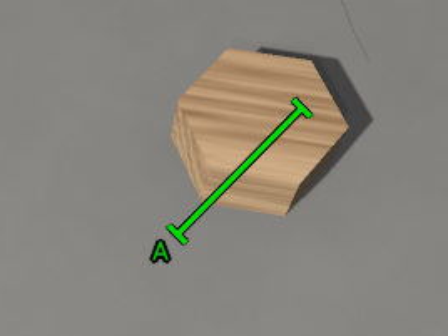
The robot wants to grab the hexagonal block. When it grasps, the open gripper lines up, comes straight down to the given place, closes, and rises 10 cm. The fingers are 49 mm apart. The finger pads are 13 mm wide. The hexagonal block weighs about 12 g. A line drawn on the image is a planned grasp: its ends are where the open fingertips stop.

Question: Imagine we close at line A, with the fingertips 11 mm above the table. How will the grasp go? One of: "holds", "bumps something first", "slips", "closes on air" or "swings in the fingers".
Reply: bumps something first
